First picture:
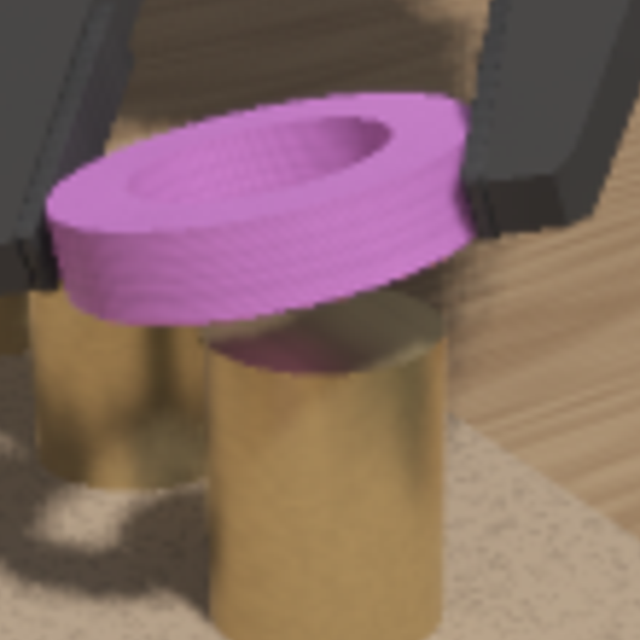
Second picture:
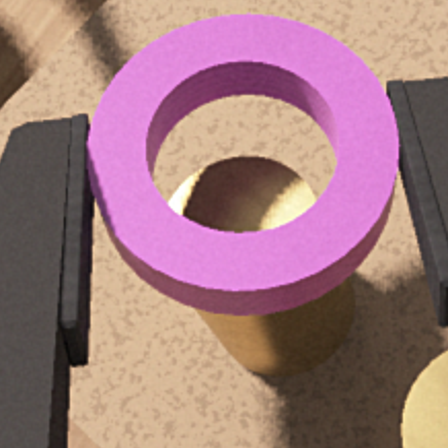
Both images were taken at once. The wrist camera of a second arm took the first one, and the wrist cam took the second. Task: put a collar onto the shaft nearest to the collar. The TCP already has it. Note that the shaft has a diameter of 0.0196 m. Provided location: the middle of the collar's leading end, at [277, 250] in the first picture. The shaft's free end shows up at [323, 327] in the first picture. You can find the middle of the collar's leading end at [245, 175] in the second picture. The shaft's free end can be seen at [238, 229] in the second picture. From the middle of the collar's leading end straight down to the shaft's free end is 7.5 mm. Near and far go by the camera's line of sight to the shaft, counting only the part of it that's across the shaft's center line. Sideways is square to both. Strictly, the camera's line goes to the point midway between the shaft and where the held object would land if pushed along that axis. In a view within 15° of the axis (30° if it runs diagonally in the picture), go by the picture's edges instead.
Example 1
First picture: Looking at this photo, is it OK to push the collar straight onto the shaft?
No. Tilt the collar's tail end 10° to the right and 4° toward the viewer, pivoting on its leading end. Move the collar 3.6 mm to the right and 2.1 mm away from the viewer. Then push it straight on.
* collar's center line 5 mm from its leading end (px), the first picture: [264, 189]
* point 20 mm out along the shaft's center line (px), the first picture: [320, 87]
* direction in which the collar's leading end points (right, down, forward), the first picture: [0.22, 0.92, 0.31]
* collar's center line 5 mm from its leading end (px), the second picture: [243, 154]
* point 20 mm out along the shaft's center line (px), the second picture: [192, 151]
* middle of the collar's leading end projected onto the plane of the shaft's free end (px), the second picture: [260, 203]
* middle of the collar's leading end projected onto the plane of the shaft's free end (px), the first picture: [278, 337]
